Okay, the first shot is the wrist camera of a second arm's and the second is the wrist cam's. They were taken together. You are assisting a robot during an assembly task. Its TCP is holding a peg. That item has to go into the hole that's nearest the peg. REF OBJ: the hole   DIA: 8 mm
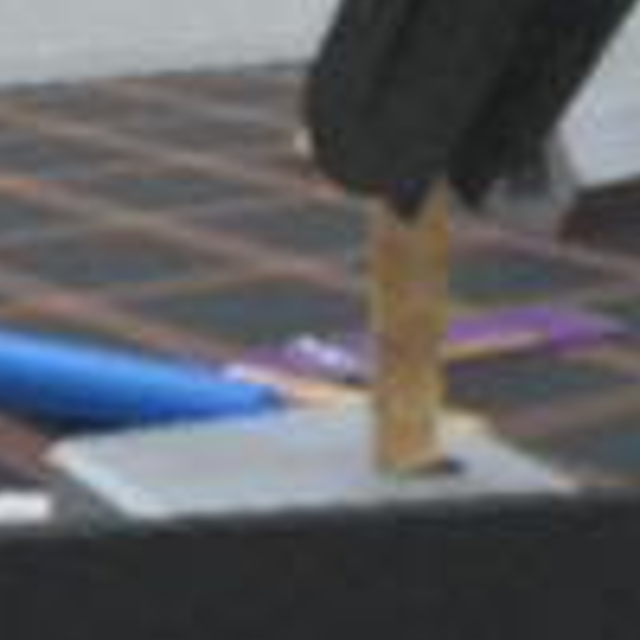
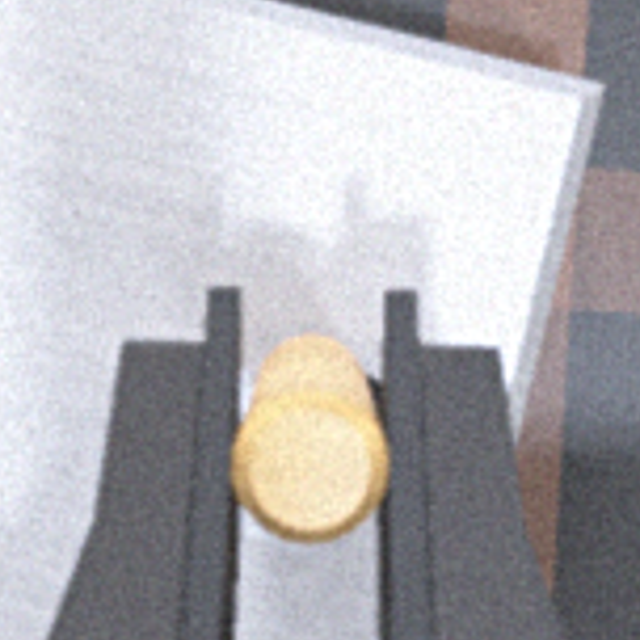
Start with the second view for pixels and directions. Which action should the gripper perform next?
Move the peg 2.1 mm to the right and 2.4 mm toward the bottom of the picture. Then slide it straight in.
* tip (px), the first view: (403, 463)
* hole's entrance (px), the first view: (432, 466)
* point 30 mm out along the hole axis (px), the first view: (439, 193)
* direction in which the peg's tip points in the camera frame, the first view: [-0.03, 0.96, 0.27]
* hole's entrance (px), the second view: (341, 424)
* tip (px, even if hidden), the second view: (311, 390)
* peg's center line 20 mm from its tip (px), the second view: (310, 416)
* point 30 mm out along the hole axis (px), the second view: (347, 474)
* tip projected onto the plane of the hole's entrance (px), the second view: (311, 390)
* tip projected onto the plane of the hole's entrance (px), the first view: (403, 464)
